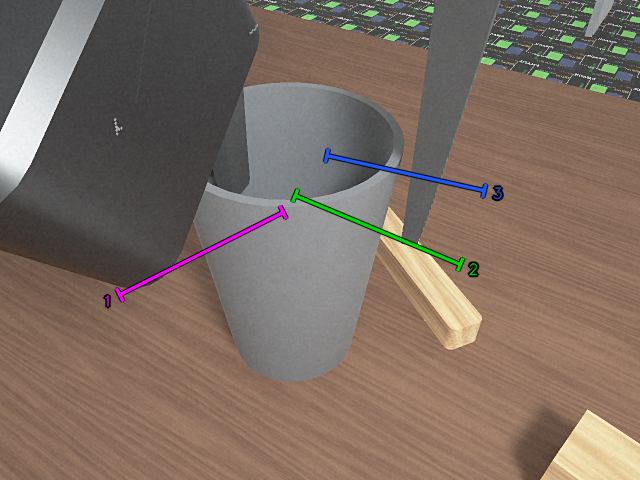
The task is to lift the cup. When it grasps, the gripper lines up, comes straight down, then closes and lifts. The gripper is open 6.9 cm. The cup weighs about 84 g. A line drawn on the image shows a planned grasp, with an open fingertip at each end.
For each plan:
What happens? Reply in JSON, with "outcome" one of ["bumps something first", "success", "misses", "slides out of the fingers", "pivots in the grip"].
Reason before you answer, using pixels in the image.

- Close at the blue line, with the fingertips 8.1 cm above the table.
Open fingertips: (326, 155) and (484, 190)
Way in: a finger hits the cup at (318, 89).
Answer: {"outcome": "bumps something first"}
